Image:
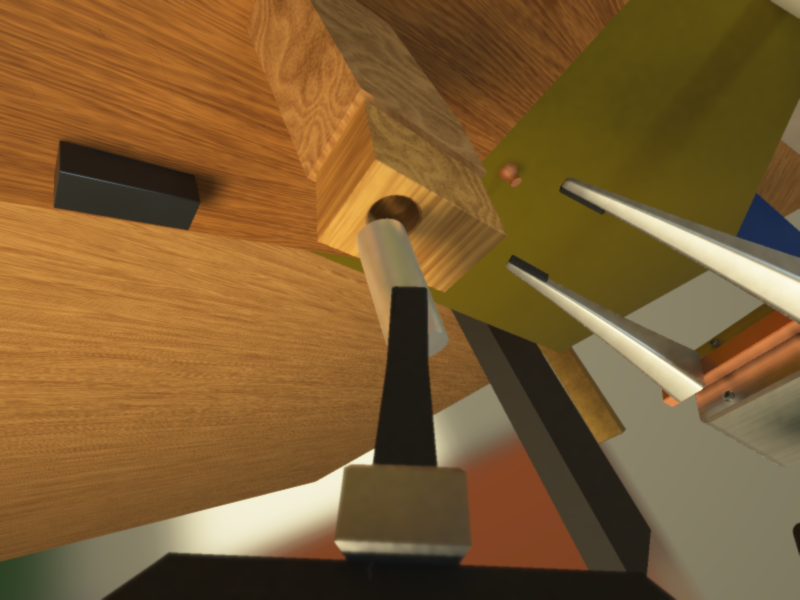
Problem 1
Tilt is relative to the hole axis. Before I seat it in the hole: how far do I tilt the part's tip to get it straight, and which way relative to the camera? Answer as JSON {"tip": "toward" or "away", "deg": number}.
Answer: {"tip": "away", "deg": 8}

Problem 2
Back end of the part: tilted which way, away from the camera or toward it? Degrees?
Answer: Away from the camera, 8°

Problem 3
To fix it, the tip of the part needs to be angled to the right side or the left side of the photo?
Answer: It needs to be angled to the right side.

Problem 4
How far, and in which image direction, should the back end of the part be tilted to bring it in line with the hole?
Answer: 7° to the left

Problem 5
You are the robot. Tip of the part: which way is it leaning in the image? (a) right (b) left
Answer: b

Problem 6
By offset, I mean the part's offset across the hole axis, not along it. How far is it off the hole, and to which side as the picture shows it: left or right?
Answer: 5.7 mm to the left

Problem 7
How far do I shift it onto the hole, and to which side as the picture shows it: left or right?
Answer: 5.7 mm to the right

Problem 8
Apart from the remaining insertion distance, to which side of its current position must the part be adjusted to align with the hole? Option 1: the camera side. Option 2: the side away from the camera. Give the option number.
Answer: 2
